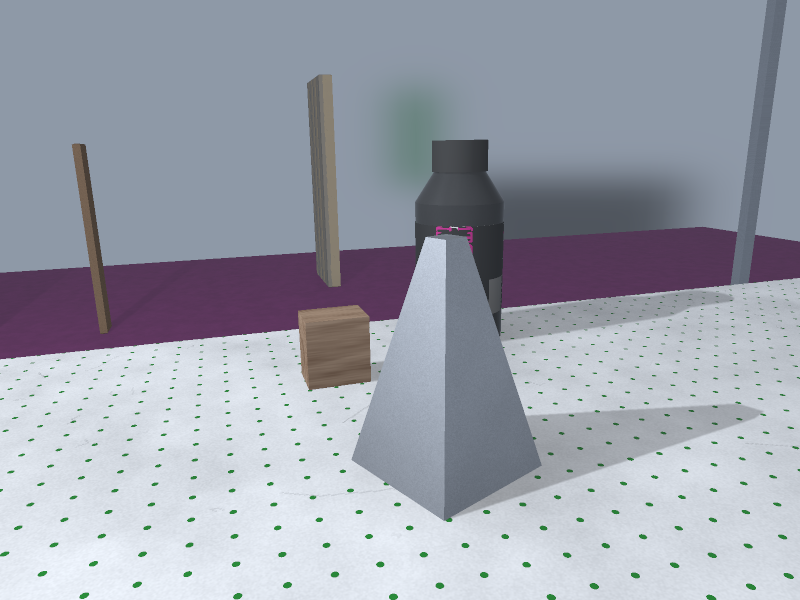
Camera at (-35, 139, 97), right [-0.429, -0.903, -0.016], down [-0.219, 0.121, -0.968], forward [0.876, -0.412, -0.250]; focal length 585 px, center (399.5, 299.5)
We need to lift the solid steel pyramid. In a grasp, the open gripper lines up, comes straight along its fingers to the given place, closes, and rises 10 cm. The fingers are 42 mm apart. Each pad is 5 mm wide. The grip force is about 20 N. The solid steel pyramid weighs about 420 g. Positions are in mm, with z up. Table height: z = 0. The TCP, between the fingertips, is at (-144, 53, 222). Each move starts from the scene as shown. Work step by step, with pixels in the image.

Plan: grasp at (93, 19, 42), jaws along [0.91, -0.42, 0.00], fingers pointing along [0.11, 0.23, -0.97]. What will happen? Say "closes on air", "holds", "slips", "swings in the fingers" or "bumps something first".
Open fingertips: (562, 314) and (606, 358)
Their height above the table: 42 mm
Way in: clear.
Between the pads: nothing. They close 26 mm to the side of it.
Answer: closes on air

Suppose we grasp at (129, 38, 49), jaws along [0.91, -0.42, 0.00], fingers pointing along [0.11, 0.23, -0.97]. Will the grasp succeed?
Open fingertips: (457, 280) and (472, 310)
Their height above the table: 49 mm
Way in: a finger hits the solid steel pyramid at (477, 271).
Answer: No.
